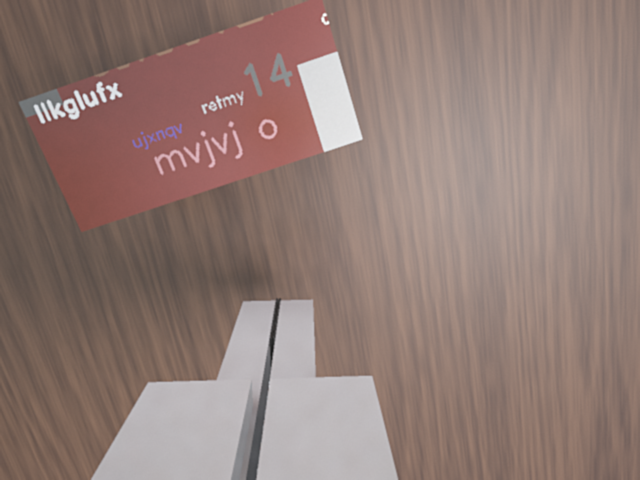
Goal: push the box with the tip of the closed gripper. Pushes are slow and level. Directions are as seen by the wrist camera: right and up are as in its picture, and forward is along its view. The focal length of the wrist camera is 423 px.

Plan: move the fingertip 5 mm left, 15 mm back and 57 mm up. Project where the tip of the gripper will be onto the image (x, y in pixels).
[257, 124]

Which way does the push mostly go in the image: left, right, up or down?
up

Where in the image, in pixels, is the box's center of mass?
[214, 122]

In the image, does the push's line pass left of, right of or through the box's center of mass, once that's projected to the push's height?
Right of it

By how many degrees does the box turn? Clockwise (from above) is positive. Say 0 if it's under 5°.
-17
